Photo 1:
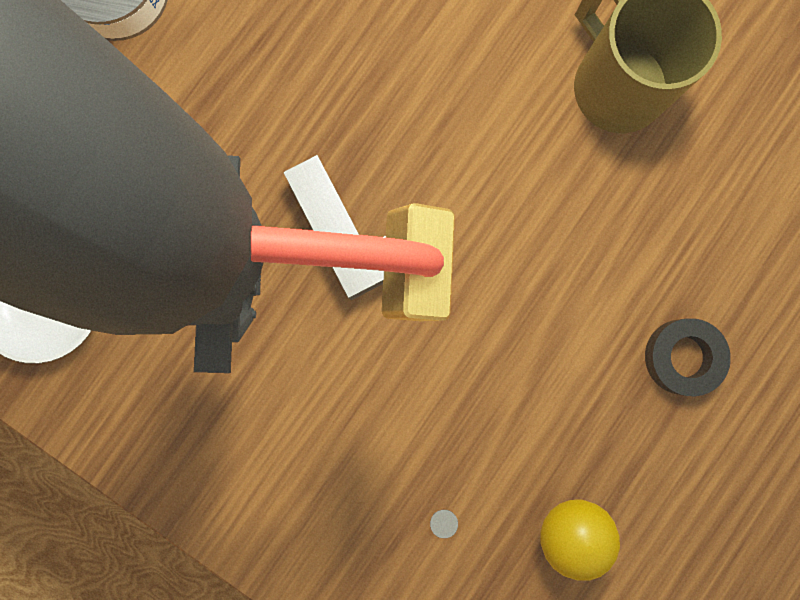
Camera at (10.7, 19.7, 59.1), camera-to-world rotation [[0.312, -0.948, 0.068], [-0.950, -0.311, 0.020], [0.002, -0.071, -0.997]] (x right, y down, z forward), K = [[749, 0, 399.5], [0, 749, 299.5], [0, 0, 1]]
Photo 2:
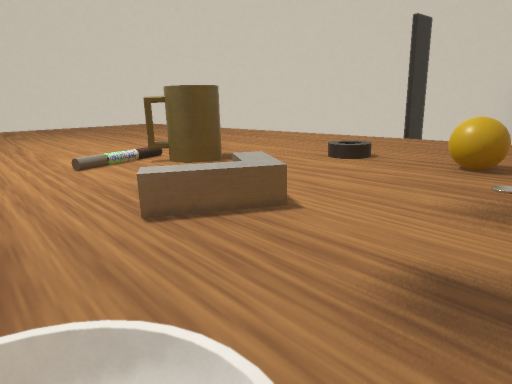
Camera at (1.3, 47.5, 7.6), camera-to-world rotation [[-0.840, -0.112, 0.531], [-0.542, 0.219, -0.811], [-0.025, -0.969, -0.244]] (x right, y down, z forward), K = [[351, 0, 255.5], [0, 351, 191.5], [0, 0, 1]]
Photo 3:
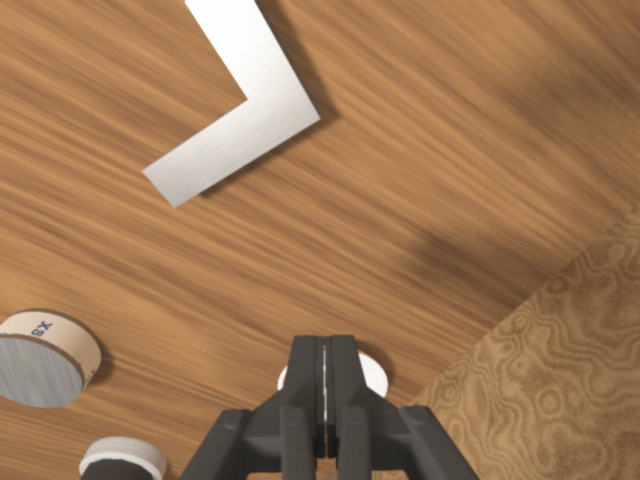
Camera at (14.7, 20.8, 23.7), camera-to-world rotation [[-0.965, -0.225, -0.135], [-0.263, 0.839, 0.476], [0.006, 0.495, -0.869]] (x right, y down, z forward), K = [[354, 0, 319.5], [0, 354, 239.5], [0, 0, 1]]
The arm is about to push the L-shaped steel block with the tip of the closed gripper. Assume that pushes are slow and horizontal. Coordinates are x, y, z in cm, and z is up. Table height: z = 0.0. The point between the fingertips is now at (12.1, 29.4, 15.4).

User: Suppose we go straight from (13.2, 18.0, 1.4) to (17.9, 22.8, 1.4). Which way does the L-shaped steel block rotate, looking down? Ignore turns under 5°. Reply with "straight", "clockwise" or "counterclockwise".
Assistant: counterclockwise
